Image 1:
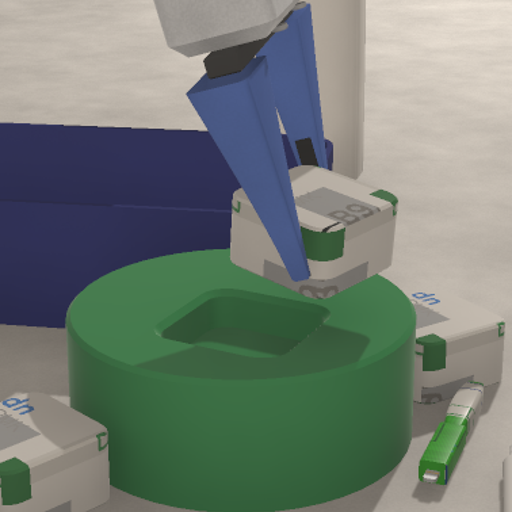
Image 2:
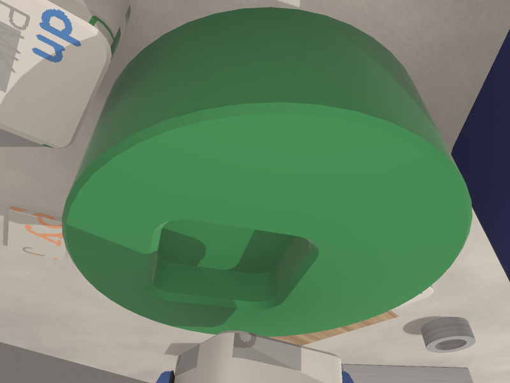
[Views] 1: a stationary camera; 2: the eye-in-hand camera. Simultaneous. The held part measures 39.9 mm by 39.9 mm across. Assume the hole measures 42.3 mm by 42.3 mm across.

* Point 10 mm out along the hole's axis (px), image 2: [225, 303]
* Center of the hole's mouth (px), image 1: [243, 321]

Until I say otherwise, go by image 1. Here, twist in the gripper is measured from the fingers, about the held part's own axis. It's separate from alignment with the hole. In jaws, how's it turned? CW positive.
+30°

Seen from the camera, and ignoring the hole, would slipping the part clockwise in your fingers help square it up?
No

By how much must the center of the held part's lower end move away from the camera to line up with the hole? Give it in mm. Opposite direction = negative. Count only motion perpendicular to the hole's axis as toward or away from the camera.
-4.8

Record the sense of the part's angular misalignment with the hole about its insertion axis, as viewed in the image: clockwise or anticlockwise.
clockwise

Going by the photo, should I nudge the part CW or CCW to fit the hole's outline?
Nudge it 14° CCW.
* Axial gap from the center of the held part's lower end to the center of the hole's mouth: 18.1 mm
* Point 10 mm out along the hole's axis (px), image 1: [243, 291]

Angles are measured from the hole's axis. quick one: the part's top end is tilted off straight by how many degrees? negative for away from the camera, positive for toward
+5°
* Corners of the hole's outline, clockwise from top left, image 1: [151, 332], [217, 287], [332, 309], [273, 358]
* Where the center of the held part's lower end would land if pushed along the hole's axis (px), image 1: [310, 315]
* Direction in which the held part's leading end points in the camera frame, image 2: [0.06, -0.79, 0.61]
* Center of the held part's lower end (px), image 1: [310, 262]
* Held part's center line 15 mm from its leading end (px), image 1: [314, 218]
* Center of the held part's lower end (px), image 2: [256, 356]
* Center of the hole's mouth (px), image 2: [226, 272]
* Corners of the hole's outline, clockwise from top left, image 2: [163, 219], [320, 244], [271, 309], [149, 295]
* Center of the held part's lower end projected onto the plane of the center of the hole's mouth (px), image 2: [254, 301]
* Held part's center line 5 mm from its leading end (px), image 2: [254, 374]
